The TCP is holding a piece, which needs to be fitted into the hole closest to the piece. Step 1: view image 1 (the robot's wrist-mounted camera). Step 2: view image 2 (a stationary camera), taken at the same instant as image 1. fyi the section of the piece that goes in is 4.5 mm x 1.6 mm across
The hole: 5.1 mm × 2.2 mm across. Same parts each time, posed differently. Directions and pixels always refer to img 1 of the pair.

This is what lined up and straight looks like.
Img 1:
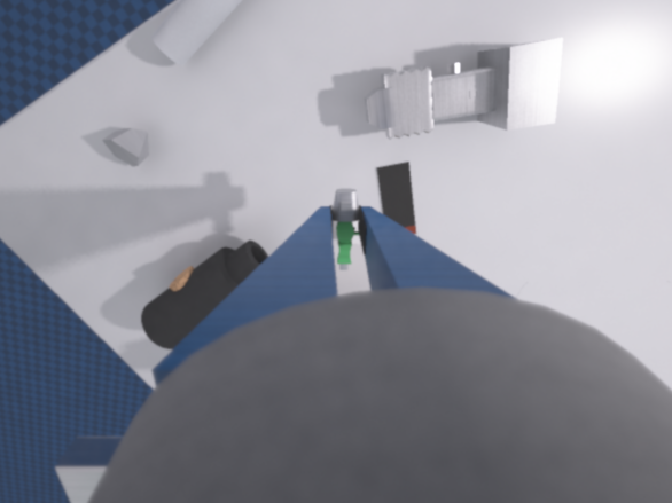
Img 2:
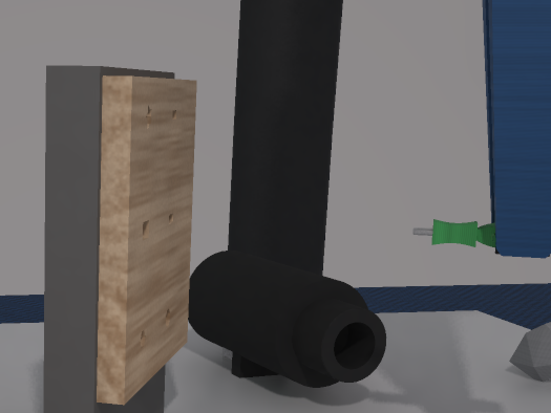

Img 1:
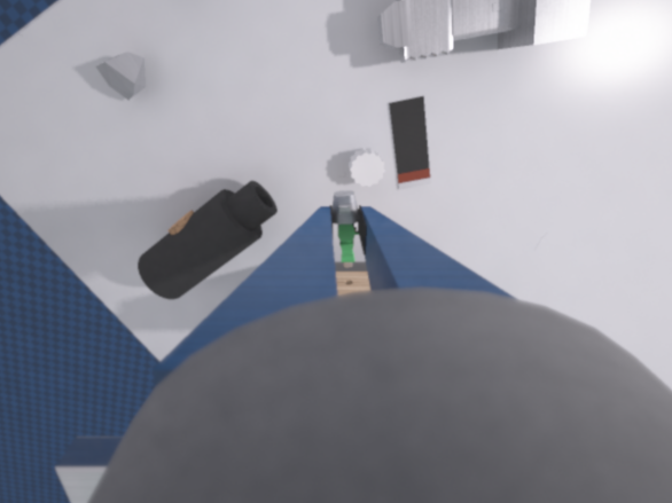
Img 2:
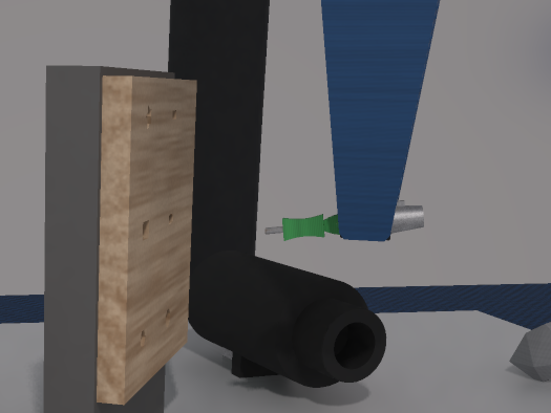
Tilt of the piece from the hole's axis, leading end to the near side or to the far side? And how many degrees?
8 degrees to the far side

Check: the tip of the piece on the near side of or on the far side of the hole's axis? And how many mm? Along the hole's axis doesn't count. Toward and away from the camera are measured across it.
2.1 mm to the far side

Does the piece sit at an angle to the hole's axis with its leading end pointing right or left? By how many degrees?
4 degrees right

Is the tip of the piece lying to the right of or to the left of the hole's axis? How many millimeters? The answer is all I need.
2.8 mm left

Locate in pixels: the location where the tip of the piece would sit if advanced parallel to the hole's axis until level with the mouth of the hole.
(346, 308)

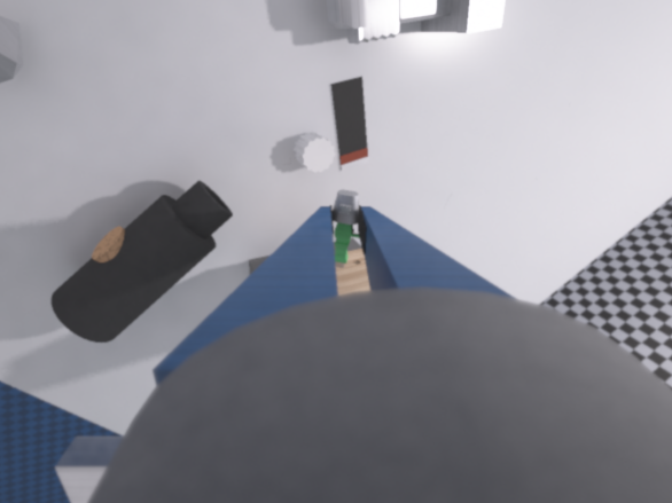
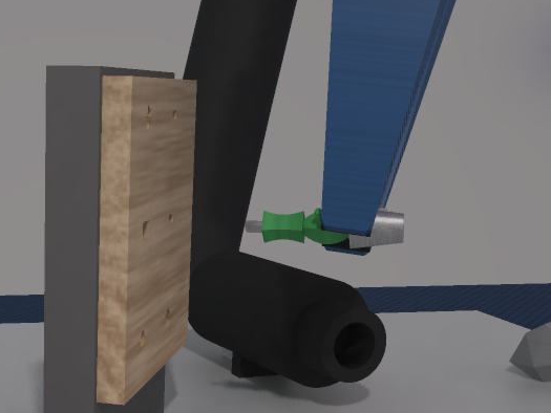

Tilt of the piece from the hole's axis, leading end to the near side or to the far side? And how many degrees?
2 degrees to the far side

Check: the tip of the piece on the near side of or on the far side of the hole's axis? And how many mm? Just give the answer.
1.2 mm to the far side

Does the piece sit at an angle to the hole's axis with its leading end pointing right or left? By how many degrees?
2 degrees left

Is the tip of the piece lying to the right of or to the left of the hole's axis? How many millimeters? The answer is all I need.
0.1 mm right

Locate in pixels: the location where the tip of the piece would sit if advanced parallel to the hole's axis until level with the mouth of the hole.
(337, 299)
